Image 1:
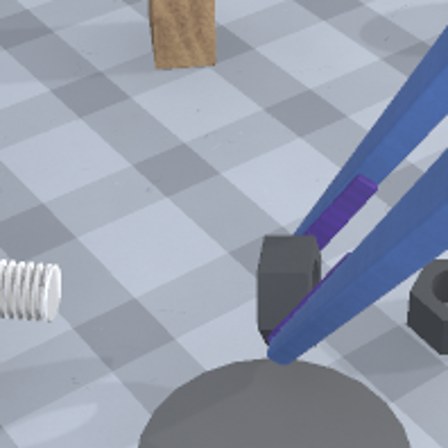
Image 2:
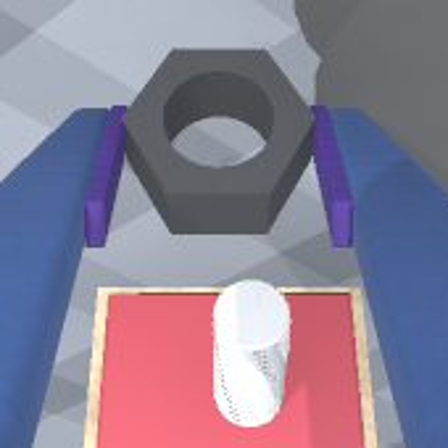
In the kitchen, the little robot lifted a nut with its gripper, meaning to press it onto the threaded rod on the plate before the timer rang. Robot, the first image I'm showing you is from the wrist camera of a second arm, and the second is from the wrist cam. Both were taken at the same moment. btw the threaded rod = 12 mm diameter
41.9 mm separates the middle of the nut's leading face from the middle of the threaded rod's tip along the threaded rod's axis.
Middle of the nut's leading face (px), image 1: (264, 290)
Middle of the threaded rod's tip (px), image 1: (54, 293)
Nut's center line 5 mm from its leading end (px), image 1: (289, 291)
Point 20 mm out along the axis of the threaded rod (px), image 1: (152, 303)
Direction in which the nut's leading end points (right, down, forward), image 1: [-0.99, 0.00, 0.16]
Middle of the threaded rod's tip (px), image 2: (251, 312)
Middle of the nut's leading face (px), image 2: (219, 162)
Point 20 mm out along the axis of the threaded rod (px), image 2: (254, 242)
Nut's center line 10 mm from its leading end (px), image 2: (218, 118)
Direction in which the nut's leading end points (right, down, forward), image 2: [0.00, 0.62, 0.78]
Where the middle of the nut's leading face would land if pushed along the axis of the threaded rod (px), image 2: (219, 325)
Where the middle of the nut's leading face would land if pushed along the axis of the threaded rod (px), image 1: (59, 270)
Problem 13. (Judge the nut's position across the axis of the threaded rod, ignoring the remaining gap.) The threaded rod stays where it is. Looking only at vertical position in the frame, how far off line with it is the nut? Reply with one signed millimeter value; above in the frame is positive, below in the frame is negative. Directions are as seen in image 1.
+4.8 mm
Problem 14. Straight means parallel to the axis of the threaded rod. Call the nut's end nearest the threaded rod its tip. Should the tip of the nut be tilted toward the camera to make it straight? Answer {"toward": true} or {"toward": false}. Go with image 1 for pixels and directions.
{"toward": true}
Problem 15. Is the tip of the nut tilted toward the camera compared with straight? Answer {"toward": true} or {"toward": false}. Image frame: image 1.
{"toward": false}
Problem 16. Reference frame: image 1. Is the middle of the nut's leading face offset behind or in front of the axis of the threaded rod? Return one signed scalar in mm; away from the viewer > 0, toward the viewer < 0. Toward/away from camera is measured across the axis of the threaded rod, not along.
2.2
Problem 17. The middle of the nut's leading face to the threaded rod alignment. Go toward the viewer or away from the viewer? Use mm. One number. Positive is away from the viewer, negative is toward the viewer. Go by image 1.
-2.2
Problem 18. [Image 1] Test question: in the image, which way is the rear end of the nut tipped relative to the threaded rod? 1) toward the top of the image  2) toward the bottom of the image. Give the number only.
1
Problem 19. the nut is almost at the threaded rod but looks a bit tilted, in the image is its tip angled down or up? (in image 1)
its tip is angled down.
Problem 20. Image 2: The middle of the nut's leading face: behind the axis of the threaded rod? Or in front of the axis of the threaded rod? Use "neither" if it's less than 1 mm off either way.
In front
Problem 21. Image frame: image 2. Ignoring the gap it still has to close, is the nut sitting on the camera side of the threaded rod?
Yes
